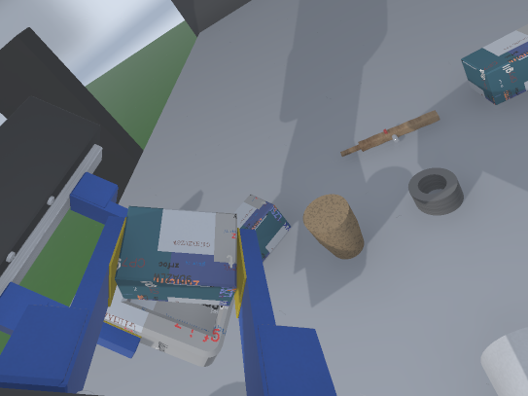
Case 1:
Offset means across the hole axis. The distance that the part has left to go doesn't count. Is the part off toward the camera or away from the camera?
toward the camera
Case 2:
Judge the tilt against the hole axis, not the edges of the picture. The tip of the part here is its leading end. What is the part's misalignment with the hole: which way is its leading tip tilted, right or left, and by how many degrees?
Right, 3 degrees
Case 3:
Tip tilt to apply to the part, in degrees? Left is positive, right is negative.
+3°
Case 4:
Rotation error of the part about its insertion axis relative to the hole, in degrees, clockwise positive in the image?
-15
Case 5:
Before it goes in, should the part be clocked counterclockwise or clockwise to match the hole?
clockwise
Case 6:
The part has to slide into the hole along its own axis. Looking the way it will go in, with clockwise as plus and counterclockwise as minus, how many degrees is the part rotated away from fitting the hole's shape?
-15°
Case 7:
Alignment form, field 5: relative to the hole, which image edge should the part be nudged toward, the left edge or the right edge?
Right edge
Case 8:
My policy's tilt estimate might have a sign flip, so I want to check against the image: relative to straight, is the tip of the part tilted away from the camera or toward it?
The tip is tilted away from the camera.
